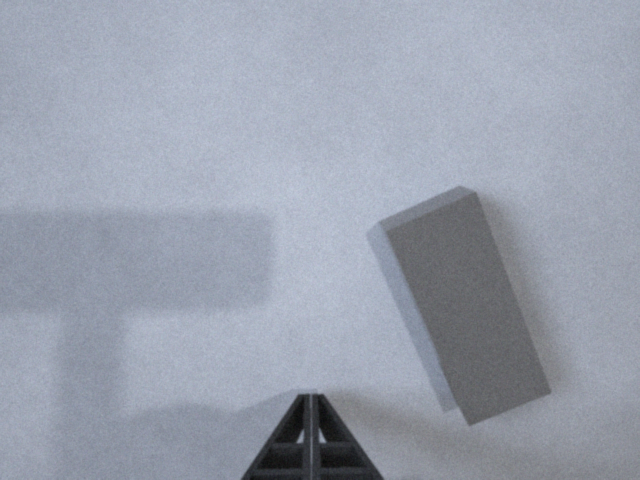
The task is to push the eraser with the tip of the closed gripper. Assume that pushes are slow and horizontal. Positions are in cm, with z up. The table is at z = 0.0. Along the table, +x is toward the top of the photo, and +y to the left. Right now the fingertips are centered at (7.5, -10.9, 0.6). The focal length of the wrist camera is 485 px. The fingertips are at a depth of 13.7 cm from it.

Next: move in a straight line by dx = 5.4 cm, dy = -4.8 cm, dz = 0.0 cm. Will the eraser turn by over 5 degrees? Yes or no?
Yes

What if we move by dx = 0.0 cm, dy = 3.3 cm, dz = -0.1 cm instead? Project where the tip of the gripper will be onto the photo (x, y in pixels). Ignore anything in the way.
(193, 409)
